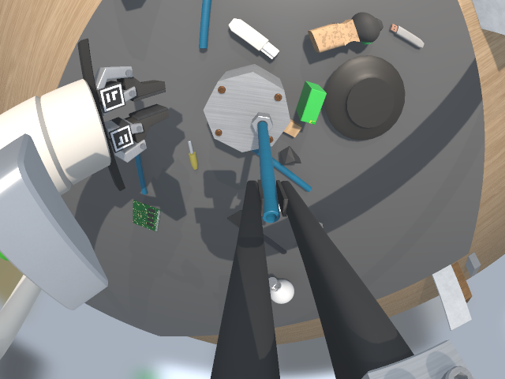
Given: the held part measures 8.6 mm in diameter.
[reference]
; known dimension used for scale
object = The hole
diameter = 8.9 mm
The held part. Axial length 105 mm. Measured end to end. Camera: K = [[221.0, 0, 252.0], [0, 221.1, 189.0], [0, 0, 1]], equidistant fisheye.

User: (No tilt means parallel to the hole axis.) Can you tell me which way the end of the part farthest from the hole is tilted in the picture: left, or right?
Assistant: Right
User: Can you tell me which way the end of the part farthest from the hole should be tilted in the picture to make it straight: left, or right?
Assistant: Left
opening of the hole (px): (262, 125)
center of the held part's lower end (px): (262, 126)
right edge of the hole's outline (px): (267, 125)
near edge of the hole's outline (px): (262, 120)
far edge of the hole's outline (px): (262, 130)
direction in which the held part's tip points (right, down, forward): [0.00, -0.65, 0.76]
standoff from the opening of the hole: 1.2 mm
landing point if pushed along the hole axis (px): (262, 125)
